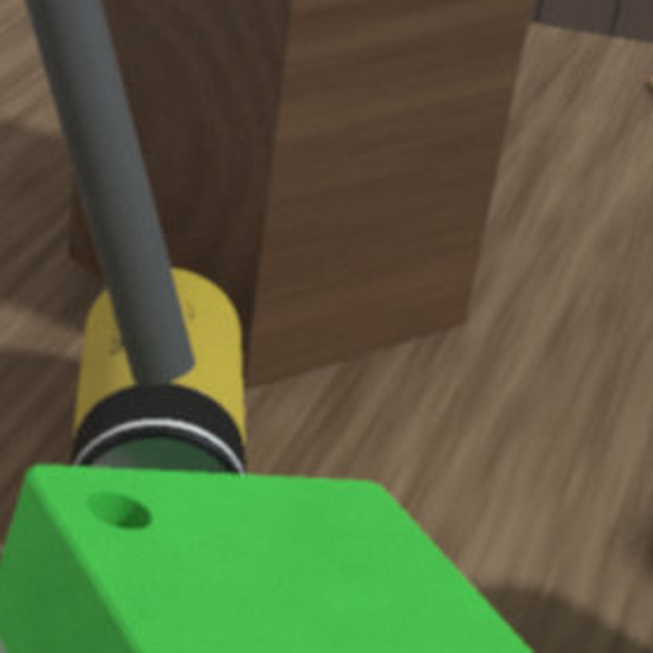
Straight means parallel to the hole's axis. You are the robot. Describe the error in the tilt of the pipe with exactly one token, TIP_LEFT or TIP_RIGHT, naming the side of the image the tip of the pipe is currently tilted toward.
TIP_RIGHT

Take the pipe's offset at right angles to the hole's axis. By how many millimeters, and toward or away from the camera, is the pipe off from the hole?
1 mm away from the camera.
